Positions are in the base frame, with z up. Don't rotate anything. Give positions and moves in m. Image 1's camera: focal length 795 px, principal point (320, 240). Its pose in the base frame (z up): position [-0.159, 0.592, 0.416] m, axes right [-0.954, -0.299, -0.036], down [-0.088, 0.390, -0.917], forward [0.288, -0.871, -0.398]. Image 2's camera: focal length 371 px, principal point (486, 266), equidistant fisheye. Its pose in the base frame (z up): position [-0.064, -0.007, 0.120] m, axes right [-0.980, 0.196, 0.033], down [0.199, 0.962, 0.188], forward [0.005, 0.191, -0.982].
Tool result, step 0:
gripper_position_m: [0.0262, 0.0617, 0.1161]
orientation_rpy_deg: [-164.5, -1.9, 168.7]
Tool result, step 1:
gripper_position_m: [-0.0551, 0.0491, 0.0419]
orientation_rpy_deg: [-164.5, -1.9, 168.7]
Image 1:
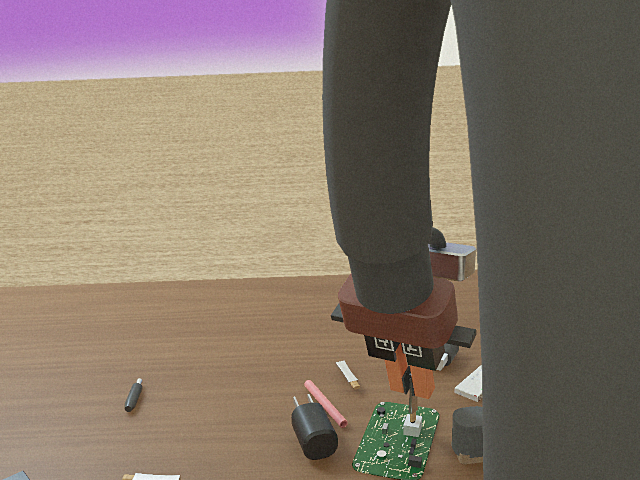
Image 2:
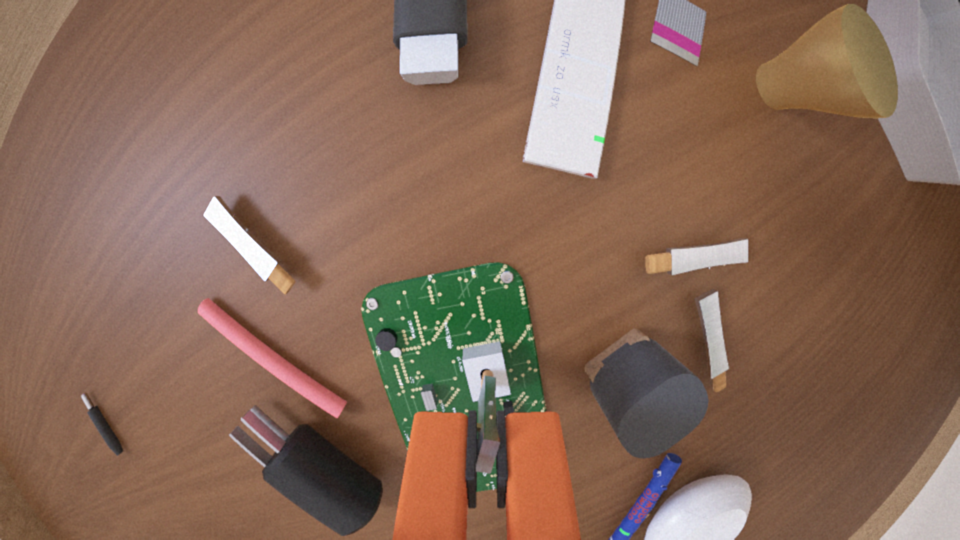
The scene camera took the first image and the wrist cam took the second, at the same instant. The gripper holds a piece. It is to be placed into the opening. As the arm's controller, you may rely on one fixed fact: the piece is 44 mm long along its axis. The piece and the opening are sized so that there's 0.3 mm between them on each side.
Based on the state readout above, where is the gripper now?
[-0.0551, 0.0491, 0.0419]
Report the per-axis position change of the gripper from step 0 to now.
[-0.0813, -0.0126, -0.0742]
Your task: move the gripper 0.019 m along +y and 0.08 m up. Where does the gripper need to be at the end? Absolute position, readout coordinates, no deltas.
[-0.0551, 0.0681, 0.1219]
